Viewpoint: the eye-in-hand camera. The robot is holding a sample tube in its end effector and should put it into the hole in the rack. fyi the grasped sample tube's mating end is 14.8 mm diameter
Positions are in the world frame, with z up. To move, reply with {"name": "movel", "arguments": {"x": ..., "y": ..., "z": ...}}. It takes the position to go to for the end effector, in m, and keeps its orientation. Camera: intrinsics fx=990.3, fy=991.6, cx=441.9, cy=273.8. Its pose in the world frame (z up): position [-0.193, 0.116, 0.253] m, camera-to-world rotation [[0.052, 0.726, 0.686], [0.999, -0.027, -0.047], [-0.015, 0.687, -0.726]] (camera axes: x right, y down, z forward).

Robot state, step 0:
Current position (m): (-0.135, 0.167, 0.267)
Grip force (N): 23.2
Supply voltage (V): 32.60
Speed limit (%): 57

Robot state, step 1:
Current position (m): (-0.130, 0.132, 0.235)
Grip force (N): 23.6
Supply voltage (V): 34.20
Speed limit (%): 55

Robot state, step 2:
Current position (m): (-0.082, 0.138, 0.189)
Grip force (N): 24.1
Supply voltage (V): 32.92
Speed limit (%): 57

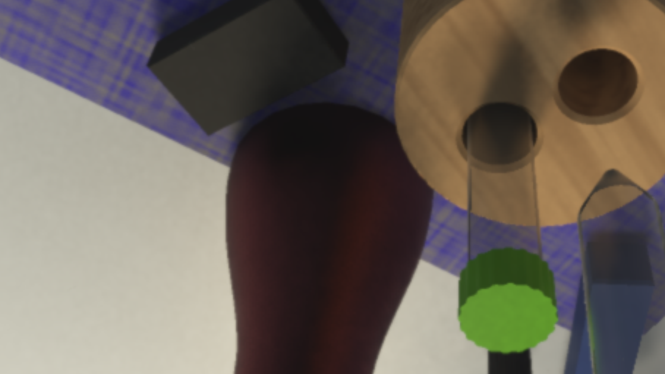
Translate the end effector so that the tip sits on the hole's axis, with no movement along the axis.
{"name": "movel", "arguments": {"x": -0.079, "y": 0.139, "z": 0.189}}

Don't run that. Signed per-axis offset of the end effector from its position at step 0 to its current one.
(0.053, -0.029, -0.078)
